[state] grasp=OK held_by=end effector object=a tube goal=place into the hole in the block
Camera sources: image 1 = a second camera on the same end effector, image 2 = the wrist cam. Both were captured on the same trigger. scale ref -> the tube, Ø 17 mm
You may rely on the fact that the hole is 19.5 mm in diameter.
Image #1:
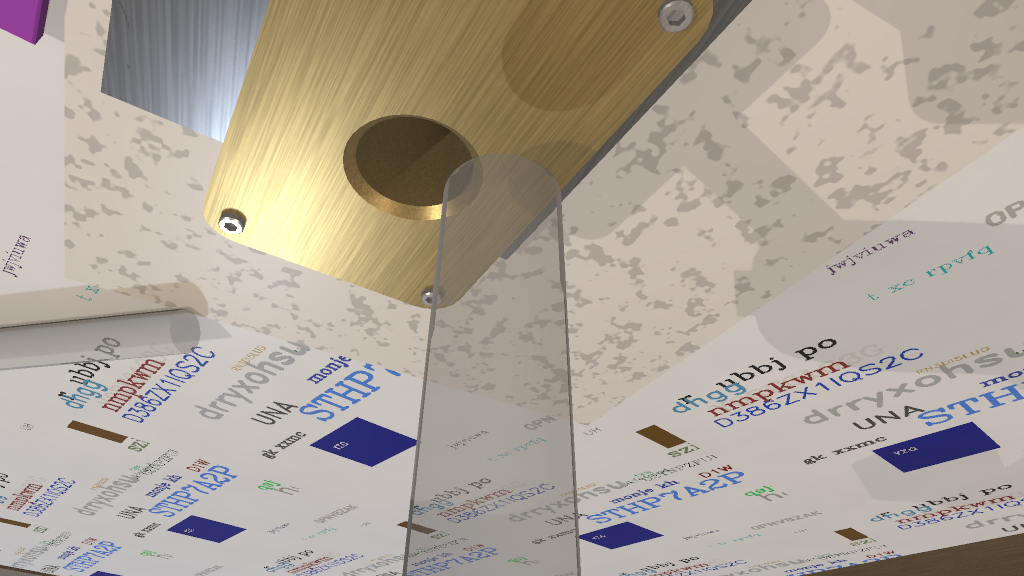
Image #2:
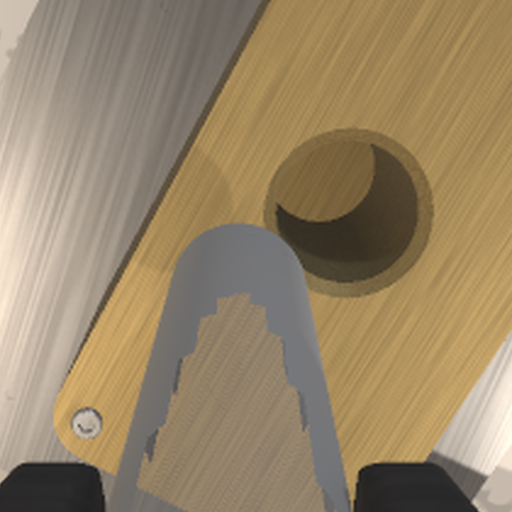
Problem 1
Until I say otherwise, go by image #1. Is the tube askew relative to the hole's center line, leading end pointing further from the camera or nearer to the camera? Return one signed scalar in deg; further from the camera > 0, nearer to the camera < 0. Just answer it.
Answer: 0.8
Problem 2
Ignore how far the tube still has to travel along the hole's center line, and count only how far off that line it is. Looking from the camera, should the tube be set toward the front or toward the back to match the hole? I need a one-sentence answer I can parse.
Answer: It should be set toward the back.
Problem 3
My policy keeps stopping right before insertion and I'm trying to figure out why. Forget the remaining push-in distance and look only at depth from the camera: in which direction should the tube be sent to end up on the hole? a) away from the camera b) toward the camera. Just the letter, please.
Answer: a
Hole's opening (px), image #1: [413, 171]
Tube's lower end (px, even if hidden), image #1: [502, 194]
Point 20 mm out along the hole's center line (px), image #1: [397, 264]
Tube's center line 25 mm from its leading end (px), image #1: [498, 336]
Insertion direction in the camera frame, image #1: [0.03, -0.79, 0.61]
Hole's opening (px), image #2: [348, 215]
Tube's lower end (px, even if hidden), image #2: [238, 288]
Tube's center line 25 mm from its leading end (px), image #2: [236, 346]
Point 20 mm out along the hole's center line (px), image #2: [366, 244]
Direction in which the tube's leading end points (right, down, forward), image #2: [0.00, -0.33, 0.94]
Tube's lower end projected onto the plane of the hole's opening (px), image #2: [237, 267]
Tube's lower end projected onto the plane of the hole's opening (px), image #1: [505, 141]
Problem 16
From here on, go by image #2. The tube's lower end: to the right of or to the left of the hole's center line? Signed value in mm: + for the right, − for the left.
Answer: -15.0
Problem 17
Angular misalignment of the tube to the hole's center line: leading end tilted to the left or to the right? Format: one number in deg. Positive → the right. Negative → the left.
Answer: 1.0
